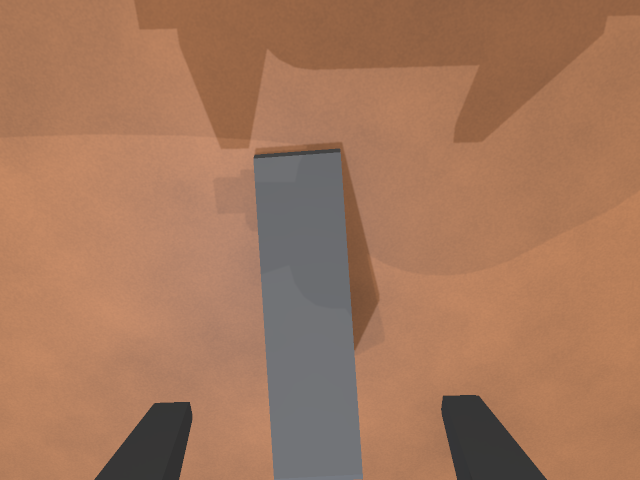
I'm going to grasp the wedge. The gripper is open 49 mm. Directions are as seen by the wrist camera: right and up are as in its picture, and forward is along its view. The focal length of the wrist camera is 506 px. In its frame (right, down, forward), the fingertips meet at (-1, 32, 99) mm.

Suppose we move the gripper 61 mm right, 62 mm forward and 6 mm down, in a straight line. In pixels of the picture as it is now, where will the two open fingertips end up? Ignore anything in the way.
(431, 362) and (586, 358)

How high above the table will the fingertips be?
7 mm

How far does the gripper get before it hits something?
About 43 mm

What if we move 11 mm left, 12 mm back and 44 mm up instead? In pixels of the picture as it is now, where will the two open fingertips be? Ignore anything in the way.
(107, 176) and (391, 169)

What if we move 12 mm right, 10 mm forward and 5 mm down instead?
(258, 414) and (486, 408)
